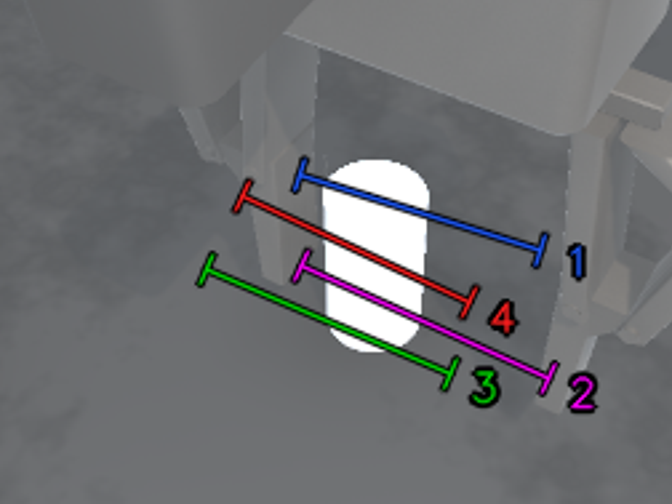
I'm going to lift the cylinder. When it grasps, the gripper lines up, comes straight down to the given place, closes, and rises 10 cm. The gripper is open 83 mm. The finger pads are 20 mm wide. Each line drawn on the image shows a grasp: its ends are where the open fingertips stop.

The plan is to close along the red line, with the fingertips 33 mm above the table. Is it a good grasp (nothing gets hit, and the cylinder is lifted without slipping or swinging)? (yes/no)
yes
